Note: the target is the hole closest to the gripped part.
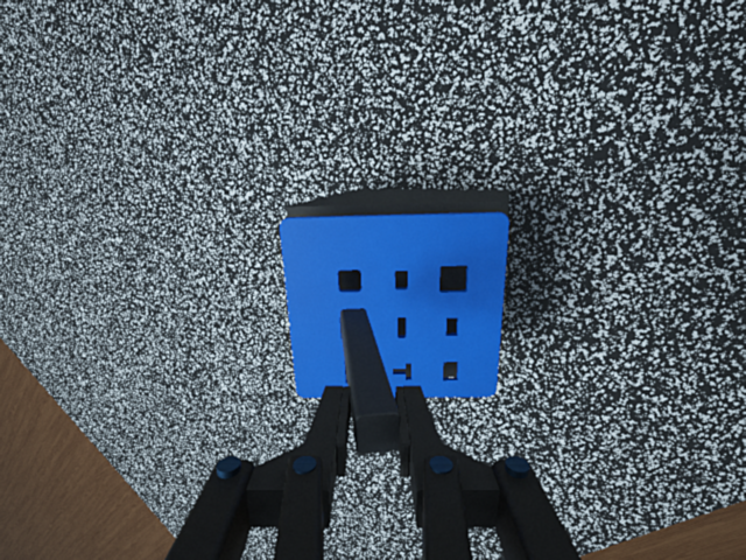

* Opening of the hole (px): [349, 281]
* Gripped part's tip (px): [353, 320]
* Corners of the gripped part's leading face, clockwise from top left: [340, 308], [366, 307], [366, 331], [340, 333]
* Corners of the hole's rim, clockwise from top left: [337, 270], [360, 269], [361, 291], [338, 292]
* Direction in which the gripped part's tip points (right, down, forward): [-0.12, -0.26, 0.96]
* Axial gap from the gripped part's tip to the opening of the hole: 32.0 mm
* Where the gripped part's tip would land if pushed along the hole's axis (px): [358, 294]
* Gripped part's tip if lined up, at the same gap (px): [342, 304]

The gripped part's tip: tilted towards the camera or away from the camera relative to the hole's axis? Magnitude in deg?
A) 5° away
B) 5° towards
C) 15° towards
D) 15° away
A

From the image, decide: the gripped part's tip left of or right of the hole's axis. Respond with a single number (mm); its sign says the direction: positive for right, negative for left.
5.9

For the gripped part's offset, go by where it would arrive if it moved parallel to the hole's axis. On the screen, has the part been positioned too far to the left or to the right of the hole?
It has been positioned too far to the right.

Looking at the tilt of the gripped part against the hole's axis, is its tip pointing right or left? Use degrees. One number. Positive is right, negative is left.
-8

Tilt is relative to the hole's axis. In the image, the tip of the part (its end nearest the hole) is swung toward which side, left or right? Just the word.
left

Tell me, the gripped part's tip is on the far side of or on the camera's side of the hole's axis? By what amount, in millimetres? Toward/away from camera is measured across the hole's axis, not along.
Far side, 5.8 mm

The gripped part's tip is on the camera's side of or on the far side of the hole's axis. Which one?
Far side

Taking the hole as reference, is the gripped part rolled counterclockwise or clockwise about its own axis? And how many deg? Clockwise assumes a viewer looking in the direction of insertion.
Clockwise, 2°
